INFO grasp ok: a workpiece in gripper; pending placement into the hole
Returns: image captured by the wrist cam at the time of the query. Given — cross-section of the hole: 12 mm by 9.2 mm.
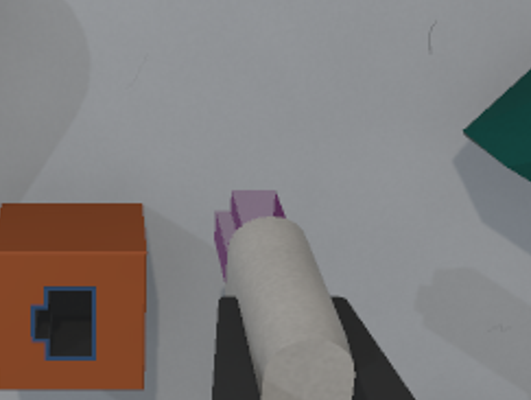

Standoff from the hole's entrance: 6 mm
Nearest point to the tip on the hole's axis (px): (69, 340)
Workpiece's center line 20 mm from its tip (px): (271, 287)
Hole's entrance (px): (69, 323)
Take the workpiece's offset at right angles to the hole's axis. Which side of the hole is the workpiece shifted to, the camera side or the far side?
The camera side, 17 mm.
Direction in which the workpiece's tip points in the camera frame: [-0.03, -0.48, 0.88]
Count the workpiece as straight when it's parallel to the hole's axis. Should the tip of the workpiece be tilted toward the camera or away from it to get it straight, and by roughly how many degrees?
Away from the camera, 4°
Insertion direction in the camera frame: [0.00, -0.42, 0.91]
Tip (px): (250, 224)
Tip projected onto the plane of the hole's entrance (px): (246, 210)
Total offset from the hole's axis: 34 mm
